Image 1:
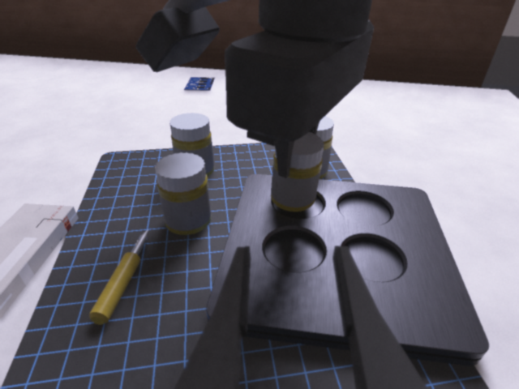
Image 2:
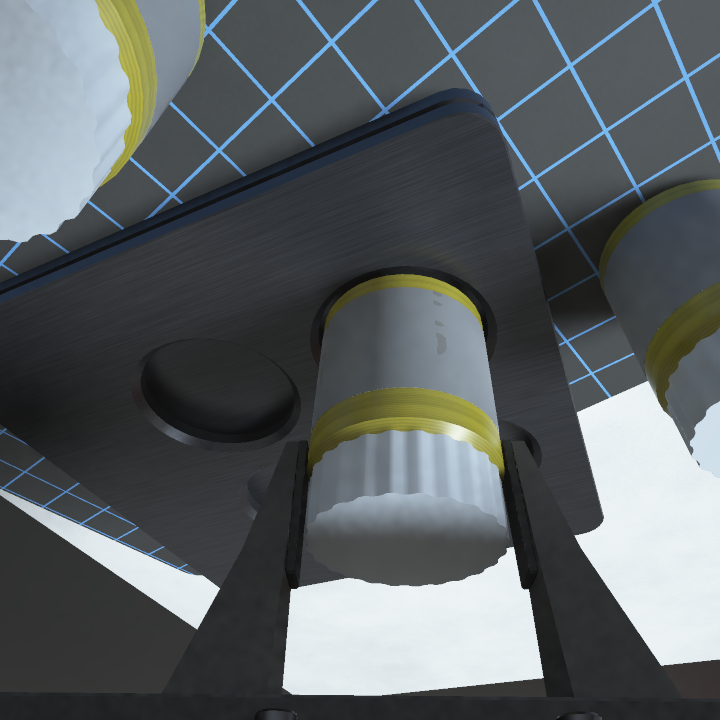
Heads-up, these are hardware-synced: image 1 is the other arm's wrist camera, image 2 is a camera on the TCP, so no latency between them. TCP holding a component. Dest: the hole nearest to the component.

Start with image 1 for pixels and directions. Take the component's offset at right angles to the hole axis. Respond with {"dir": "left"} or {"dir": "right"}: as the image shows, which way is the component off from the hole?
{"dir": "left"}
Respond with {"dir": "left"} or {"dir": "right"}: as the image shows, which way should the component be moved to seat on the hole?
{"dir": "right"}
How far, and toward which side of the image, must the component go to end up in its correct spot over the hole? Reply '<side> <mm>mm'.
right 4.9mm
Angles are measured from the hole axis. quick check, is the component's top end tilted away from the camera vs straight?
no
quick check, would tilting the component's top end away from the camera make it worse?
no
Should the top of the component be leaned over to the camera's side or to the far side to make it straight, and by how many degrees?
To the far side, 3 degrees.
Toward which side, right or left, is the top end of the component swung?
right
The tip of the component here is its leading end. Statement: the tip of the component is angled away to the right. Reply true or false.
false
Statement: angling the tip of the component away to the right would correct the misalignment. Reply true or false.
true
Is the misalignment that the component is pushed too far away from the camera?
Yes
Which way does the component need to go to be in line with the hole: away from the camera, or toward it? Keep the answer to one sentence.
It needs to go toward the camera.
